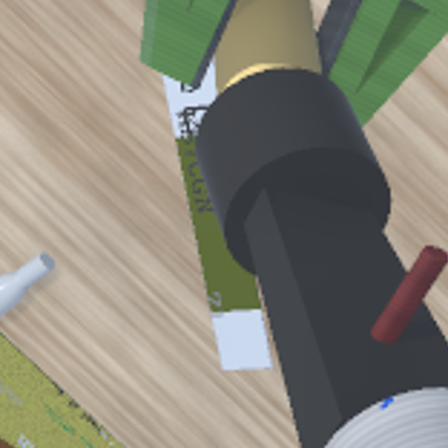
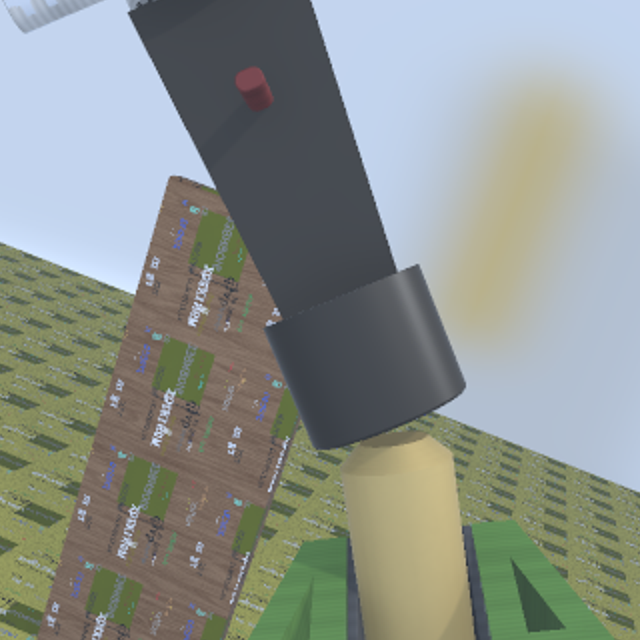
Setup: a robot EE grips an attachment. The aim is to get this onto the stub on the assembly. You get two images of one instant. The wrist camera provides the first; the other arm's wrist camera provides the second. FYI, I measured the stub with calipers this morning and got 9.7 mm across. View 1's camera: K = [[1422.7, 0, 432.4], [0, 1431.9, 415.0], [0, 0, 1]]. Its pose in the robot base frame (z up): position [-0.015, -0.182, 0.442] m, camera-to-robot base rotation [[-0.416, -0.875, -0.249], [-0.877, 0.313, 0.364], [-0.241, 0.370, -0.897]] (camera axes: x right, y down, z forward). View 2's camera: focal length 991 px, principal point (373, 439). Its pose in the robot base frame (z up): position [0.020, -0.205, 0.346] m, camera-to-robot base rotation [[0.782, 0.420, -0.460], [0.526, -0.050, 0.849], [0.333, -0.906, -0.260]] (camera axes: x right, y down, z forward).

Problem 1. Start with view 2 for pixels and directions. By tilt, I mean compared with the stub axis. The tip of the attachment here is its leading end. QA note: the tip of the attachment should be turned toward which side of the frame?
Left
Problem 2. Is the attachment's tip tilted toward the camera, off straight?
Yes.
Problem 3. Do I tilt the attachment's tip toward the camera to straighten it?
No.
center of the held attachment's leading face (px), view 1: (274, 135)
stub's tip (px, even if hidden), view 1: (273, 125)
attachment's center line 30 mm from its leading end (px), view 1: (378, 383)
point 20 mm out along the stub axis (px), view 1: (285, 252)
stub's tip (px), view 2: (393, 439)
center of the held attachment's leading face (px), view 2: (390, 417)
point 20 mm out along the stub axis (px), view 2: (361, 200)
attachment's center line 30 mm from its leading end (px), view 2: (250, 75)
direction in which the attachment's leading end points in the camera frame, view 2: [0.38, 0.91, 0.15]
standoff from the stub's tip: 2 mm
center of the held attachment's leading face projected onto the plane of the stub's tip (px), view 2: (393, 439)
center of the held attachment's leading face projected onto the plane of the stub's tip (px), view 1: (273, 125)
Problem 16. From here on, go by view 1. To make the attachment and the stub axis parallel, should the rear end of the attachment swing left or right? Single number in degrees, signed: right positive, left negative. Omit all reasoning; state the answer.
-11
